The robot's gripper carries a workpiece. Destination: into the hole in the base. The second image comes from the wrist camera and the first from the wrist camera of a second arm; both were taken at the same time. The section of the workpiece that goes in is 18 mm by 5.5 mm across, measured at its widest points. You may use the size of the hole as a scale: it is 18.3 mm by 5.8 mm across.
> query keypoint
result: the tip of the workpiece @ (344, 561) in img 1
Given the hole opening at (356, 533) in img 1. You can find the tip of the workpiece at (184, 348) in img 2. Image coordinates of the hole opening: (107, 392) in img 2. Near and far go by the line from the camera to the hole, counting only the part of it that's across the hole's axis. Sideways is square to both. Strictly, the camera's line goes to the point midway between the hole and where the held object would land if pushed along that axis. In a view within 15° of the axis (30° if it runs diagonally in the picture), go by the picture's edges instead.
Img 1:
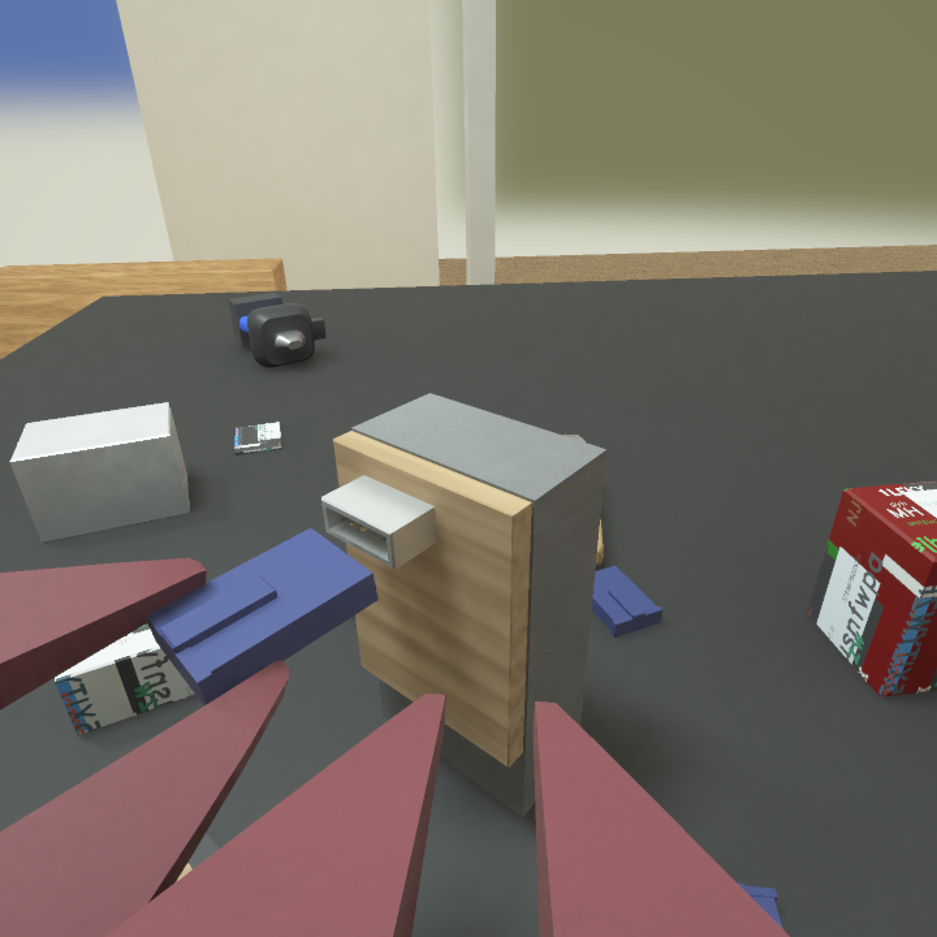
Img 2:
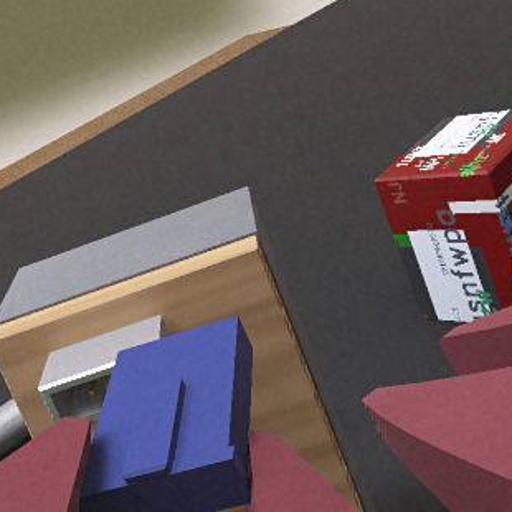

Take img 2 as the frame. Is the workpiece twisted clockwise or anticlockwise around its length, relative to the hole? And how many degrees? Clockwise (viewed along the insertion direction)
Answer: 1 deg anticlockwise

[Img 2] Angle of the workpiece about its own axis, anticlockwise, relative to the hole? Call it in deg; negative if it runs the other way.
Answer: 1

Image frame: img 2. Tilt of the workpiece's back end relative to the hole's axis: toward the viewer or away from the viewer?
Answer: away

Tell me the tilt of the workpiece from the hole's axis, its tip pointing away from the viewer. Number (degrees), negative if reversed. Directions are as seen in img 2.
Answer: -7

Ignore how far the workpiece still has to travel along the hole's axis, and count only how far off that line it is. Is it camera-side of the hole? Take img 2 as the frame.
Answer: Yes.

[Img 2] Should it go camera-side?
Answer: No.

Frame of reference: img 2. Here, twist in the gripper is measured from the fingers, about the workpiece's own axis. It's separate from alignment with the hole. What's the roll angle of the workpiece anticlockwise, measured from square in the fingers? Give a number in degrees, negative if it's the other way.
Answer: 26

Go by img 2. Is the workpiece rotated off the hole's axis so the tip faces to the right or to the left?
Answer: right

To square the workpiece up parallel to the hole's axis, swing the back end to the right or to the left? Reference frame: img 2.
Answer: right
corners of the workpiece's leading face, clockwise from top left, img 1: (311, 527), (373, 572), (379, 599), (318, 552)
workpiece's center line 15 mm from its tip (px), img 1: (261, 609)
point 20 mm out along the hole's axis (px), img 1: (274, 580)
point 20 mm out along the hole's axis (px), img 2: (93, 466)
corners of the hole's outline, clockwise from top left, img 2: (49, 394), (152, 359), (166, 389), (63, 424)
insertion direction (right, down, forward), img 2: [0.06, -0.23, 0.97]
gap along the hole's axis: 17.2 mm
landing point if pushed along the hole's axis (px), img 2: (186, 296)
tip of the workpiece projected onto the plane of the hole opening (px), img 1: (417, 517)

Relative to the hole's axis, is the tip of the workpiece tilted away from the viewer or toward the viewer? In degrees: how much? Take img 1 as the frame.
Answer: 8 deg toward

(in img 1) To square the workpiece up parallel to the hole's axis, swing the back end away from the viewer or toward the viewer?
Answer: toward
